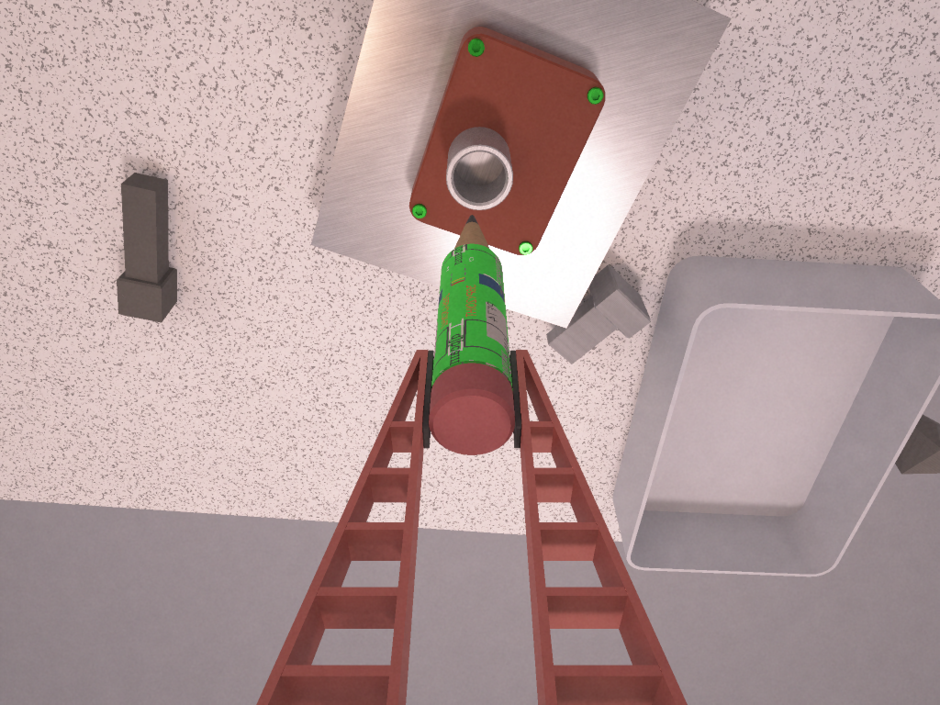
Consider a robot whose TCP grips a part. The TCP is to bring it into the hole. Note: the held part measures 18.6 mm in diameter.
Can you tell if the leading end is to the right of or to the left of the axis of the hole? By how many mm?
left, 3.1 mm
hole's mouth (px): (479, 178)
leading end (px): (471, 217)
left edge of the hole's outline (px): (453, 179)
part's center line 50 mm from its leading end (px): (471, 285)
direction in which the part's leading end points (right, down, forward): [0.00, -0.57, 0.82]
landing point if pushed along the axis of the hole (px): (471, 178)
